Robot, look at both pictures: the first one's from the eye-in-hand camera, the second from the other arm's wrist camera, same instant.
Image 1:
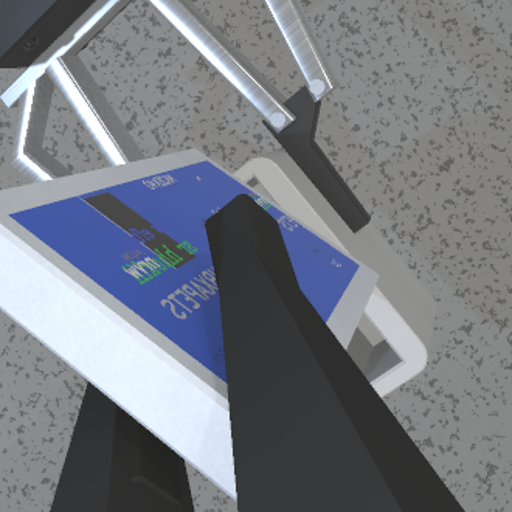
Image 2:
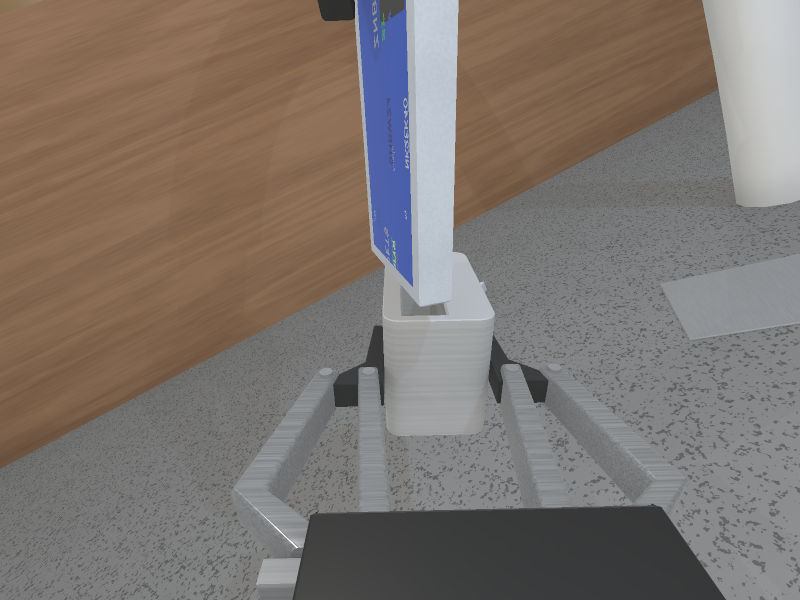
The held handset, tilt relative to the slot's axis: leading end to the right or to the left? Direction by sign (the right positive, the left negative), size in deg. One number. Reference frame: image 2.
1

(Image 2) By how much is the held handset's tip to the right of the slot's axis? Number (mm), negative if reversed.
-5.8

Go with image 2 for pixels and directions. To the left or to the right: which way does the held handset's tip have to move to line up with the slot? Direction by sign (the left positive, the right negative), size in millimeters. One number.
-5.8

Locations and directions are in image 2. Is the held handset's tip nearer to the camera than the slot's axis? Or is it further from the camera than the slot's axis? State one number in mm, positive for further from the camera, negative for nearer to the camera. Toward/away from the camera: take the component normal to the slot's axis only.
-17.8

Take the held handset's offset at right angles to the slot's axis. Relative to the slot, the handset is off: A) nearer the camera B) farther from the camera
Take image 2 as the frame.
A

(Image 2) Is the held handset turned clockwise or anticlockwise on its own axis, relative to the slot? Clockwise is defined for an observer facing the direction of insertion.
Anticlockwise

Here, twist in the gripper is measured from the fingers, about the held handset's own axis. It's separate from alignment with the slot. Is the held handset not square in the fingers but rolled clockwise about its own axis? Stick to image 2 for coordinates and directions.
No
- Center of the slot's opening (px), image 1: [303, 283]
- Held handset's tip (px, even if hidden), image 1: [273, 225]
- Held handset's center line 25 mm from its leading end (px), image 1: [252, 240]
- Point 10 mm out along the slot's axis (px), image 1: [296, 291]
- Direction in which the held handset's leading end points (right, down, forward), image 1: [0.38, -0.05, 0.93]
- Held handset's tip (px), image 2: [405, 273]
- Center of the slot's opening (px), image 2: [419, 280]
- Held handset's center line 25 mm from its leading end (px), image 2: [402, 206]
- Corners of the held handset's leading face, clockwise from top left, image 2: [374, 252], [393, 249], [447, 302], [421, 307]
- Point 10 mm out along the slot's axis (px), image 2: [419, 257]
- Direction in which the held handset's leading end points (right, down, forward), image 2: [0.04, 0.90, 0.44]
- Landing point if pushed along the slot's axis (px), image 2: [405, 297]
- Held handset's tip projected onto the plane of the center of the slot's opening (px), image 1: [281, 219]
